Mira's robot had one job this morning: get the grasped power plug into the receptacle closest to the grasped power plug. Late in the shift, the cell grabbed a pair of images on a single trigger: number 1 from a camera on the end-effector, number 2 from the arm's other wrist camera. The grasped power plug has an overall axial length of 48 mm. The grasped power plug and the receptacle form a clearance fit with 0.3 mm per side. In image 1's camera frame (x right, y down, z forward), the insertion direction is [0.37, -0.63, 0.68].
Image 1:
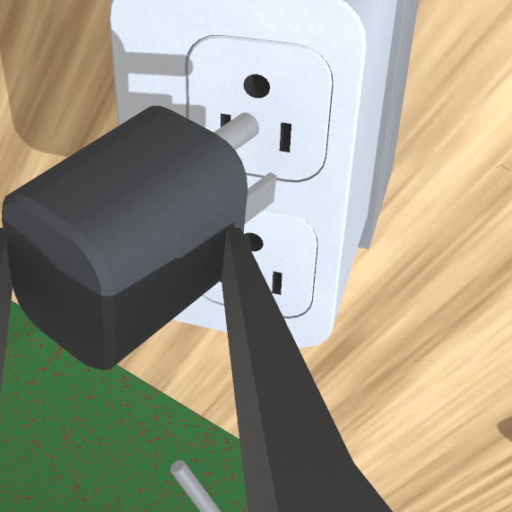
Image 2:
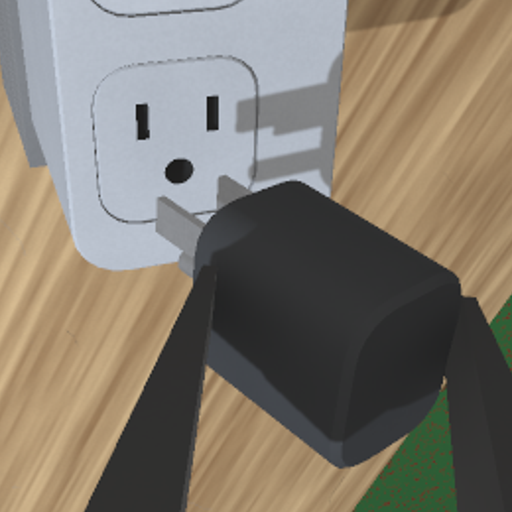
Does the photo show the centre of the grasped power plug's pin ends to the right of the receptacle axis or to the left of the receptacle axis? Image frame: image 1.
Right
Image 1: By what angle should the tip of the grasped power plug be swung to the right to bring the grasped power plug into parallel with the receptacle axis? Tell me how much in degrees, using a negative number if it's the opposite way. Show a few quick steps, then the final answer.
Tip at (248, 149)
30 mm back along its center line: (134, 230)
If it were straight, that would be at (197, 251)
The difference has a component of 65.9 px to the left
At about 6.09 px/mm, that's 65.9 / 6.09 = 10.8 mm
Its rear end leans asin(10.8 / 30) = 21° that way, so its tip points to the right
Final answer: -21
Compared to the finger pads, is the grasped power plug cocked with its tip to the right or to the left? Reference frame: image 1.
Right
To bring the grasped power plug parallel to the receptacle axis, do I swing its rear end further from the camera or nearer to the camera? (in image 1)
Nearer
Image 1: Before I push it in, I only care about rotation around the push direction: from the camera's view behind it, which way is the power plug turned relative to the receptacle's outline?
Clockwise
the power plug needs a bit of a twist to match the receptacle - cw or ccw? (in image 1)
ccw
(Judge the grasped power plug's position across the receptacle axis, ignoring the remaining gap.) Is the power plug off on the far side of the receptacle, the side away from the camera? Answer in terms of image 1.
No
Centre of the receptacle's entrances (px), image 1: (255, 111)
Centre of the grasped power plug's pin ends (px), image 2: (188, 228)
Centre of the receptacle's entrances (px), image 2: (178, 143)
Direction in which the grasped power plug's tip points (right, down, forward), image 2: [-0.71, -0.48, 0.52]
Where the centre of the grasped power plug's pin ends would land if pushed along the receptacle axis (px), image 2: (158, 167)
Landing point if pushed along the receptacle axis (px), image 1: (275, 95)
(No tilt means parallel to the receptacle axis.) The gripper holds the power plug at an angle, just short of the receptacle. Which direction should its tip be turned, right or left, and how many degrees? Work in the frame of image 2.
Right, 22 degrees
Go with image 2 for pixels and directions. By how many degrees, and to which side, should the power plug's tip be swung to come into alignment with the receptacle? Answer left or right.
22 degrees, right
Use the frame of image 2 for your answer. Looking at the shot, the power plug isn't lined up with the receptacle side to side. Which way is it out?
Left
